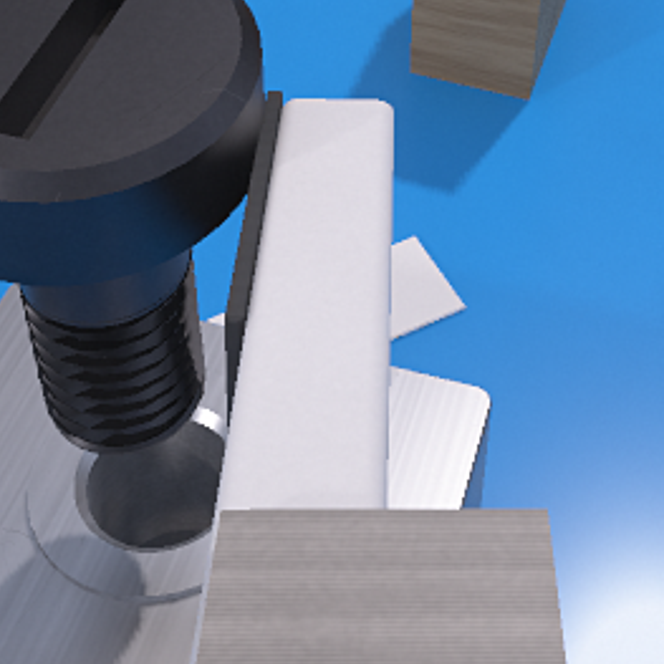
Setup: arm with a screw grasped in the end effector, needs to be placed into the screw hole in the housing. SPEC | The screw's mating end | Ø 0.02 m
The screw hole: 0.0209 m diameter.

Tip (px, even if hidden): (127, 389)
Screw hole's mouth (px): (161, 474)
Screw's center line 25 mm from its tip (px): (106, 265)
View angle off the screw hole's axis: 34°
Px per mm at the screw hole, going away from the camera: 6.1
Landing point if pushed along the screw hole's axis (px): (145, 508)
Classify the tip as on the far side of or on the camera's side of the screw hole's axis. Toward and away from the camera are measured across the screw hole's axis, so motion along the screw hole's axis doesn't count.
Camera's side
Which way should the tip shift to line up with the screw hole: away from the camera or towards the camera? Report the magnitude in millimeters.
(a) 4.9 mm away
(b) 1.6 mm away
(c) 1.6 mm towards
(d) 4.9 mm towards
a
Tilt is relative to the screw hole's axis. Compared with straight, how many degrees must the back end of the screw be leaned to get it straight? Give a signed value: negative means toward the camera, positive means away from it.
+2°
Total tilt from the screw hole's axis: 2°
